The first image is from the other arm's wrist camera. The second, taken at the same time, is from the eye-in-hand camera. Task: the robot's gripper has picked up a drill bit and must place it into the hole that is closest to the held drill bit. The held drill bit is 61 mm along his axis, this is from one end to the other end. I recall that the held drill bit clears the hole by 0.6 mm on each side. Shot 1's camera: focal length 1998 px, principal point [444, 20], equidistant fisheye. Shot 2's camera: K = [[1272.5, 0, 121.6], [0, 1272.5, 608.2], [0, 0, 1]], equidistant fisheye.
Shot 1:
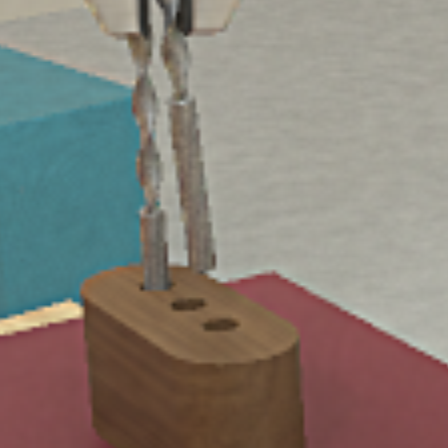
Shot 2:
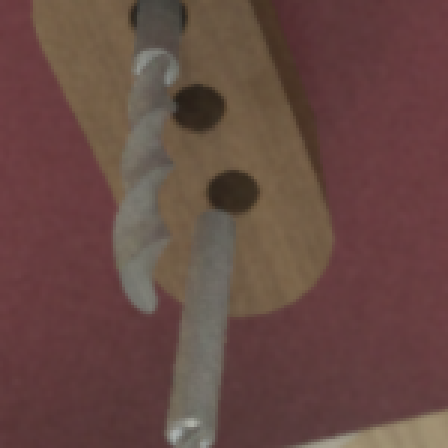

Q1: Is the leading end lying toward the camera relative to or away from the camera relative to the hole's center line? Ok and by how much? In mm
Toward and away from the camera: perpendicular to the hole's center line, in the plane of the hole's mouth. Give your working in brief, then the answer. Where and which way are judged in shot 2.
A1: Shot 2: leading end at [215, 223], hole at [233, 193]
Shot 1: leading end at [203, 268], hole at [220, 324]
Let g be the gap along the axis, d the offset away from shot 2's camera, and s the offset to the right in shot 2
s ≈ -1.8 mm
In shot 2 it looks 2.8 mm out along the axis: 0.51 g + 0.86 d + 0.01 s = 2.8
In shot 1 it looks 8.3 mm out along the axis: 0.93 g - 0.35 d + 0.05 s = 8.3
Solving: g = 8.4 mm, d = -1.7 mm
Answer: Toward, 1.7 mm
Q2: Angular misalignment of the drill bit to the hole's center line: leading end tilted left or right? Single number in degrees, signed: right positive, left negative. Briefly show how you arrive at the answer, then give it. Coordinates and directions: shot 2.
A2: Leading end at [215, 223]
20 mm back along its center line: [197, 373]
If it were straight, that would be at [216, 347]
The difference has a component of 19.8 px left
At about 11.7 px/mm, that's 19.8 / 11.7 = 1.7 mm
Its tail end leans asin(1.7 / 20) = 5° that way, so its leading end points right
Answer: +5
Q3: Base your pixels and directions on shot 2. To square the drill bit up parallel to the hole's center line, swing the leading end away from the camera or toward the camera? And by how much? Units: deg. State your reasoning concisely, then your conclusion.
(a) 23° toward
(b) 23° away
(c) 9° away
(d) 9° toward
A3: If it were straight, the drill bit would be seen about 32° from end-on
It's seen about 41° from end-on
Its tail end leans 41 - 32 = 9° away from the camera, so its leading end points toward the camera
Answer: c
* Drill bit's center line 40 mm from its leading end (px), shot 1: [169, 13]
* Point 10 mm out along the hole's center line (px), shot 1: [216, 259]
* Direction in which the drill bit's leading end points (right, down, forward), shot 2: [0.13, -0.84, 0.52]
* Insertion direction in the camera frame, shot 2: [0.05, -0.76, 0.65]
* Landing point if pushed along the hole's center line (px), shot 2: [215, 180]
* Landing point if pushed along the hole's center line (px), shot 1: [206, 321]
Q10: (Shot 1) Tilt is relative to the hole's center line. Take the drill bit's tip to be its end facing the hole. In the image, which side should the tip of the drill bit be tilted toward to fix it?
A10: Left
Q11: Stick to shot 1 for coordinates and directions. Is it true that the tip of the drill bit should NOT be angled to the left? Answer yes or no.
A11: no
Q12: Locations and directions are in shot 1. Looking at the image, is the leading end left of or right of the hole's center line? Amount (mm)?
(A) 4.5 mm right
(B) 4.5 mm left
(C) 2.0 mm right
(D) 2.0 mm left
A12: D
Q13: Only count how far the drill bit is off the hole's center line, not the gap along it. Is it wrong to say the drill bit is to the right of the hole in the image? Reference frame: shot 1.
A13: Yes
